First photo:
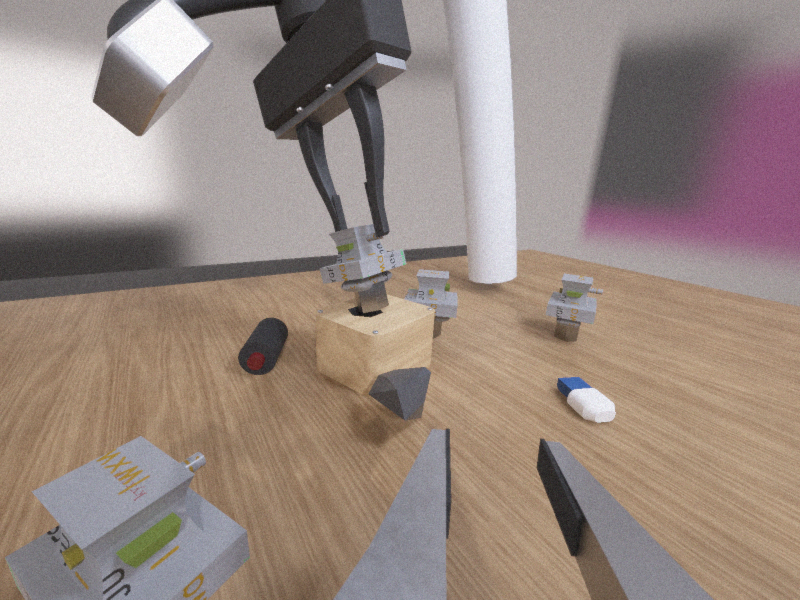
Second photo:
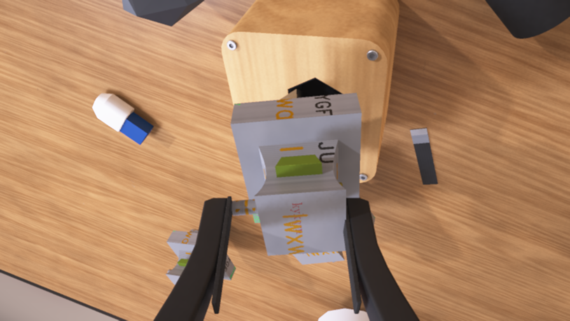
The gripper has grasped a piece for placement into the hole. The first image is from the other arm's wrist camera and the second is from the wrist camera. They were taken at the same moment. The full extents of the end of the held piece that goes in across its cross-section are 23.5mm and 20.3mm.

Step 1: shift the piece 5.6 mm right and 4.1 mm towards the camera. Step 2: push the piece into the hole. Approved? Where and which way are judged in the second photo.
Not yet. Swing the piece's tail end 14.8 degrees left and 8.9 degrees away from the camera, pivoting on its leading end. Then make that move, and guide it straight in.
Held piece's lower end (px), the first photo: (373, 308)
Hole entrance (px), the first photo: (365, 310)
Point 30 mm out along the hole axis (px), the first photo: (366, 271)
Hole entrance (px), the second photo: (316, 105)
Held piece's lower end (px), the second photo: (298, 112)
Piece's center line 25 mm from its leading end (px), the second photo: (300, 151)
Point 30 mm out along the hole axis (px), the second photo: (296, 155)
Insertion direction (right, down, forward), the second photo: [0.29, -0.69, 0.67]
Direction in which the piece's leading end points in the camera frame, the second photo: [0.00, -0.66, 0.75]
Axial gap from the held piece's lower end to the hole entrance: 3.2 mm
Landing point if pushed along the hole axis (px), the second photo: (300, 107)
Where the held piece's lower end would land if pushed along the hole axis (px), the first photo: (373, 312)
